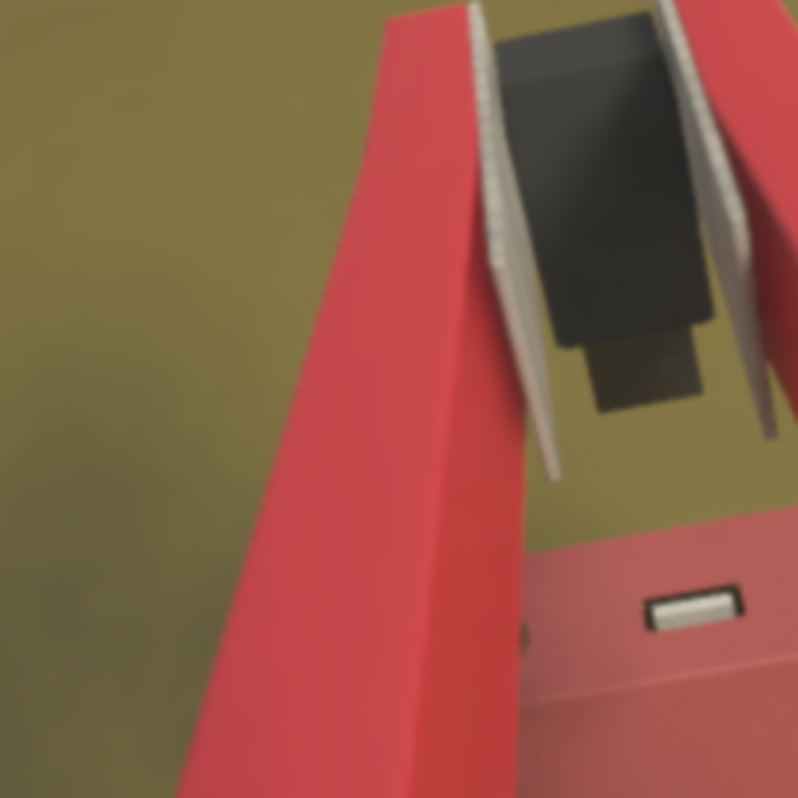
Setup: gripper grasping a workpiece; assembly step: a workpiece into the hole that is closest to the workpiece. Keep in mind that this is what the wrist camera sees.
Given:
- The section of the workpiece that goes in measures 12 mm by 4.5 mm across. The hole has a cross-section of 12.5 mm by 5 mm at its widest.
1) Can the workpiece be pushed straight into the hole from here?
Yes. It's lined up and straight, so guide it straight in.

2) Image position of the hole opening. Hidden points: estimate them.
(692, 607)

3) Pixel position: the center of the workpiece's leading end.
(648, 392)

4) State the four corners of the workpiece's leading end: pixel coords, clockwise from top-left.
(593, 387), (697, 368), (705, 396), (597, 416)

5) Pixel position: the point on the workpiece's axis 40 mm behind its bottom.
(586, 96)

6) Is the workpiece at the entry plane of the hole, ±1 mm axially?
no

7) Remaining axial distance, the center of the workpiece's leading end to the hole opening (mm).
36 mm

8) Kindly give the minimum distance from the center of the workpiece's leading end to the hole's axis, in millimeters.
0 mm
